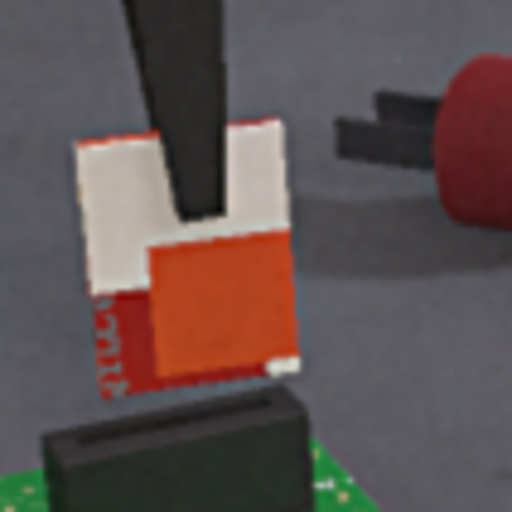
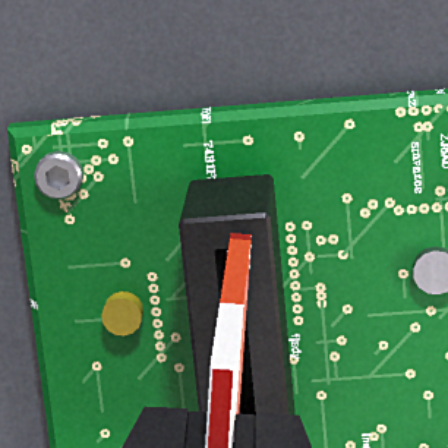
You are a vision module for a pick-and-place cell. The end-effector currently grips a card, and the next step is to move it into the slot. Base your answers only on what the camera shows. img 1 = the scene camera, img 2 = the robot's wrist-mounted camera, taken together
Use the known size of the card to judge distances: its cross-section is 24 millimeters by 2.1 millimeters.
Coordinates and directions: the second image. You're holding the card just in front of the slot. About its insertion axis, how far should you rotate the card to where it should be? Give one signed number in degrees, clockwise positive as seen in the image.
-9°

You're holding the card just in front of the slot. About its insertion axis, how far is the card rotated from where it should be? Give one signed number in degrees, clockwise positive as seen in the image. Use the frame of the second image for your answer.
+9°

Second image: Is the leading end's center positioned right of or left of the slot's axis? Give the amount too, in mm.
left, 0.6 mm

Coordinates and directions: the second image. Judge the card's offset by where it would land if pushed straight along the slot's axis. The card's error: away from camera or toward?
Toward the camera.

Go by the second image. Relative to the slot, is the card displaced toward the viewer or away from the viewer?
Toward the viewer
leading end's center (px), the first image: (200, 382)
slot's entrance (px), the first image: (175, 421)
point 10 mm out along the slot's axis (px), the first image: (167, 346)
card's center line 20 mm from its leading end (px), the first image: (186, 228)
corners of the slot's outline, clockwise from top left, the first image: (73, 438), (267, 397), (274, 405), (80, 446)
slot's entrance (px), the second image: (237, 357)
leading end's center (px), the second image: (233, 343)
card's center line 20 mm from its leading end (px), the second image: (222, 433)
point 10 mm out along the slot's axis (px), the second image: (233, 398)
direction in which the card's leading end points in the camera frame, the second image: [0.01, -0.25, 0.97]
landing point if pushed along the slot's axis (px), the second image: (235, 325)
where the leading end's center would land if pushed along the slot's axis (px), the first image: (203, 416)
